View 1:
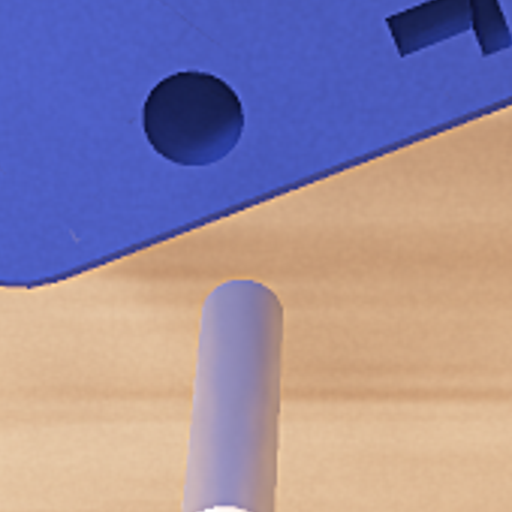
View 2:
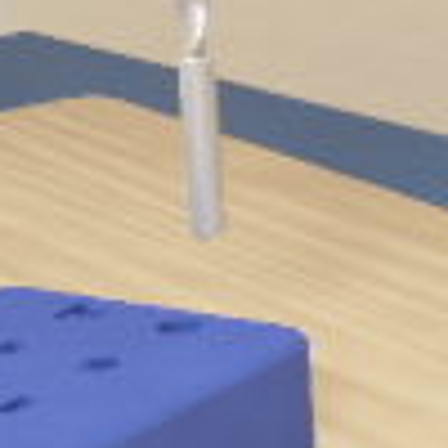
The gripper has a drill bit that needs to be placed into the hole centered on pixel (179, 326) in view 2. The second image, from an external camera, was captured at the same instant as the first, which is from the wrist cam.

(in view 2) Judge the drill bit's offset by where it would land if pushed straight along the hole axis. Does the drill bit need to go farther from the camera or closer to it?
Closer to the camera, by 10 mm.
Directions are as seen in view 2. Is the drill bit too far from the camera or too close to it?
Too far from the camera, by 10 mm.
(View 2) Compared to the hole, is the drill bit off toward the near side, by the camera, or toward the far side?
Toward the far side, 10 mm.
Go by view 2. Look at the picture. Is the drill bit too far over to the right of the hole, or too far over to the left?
right
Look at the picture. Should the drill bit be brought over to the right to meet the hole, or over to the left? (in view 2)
left
